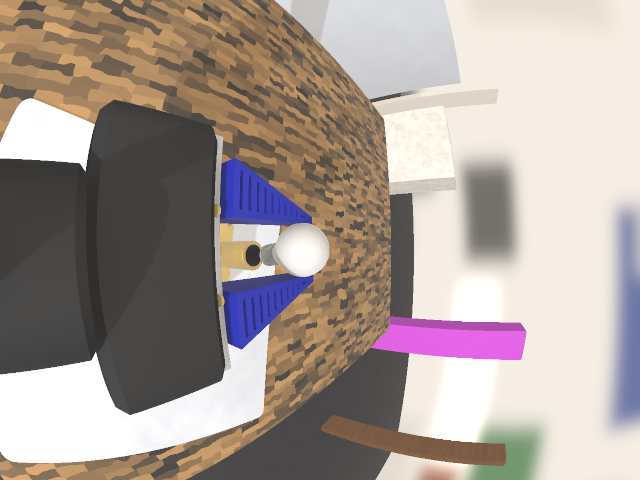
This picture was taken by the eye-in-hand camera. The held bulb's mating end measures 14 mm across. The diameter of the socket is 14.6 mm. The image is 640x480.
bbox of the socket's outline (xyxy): [245, 244, 261, 266]
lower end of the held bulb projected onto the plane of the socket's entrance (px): (258, 255)
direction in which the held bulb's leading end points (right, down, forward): [-0.76, 0.13, 0.64]
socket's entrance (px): (253, 255)
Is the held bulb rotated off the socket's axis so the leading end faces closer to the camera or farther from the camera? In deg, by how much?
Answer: farther, 8°
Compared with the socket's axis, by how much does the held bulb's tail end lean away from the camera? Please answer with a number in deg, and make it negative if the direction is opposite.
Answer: -8
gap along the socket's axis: 8.9 mm
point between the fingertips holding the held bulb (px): (300, 249)
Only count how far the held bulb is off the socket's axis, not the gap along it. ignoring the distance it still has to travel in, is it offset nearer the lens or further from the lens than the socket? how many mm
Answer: further from the lens, 4.1 mm
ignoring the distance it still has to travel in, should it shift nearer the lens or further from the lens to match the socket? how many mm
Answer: nearer the lens, 4.1 mm
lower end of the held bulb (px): (267, 255)
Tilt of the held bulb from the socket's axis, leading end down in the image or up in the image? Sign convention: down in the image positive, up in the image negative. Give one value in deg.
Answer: 6
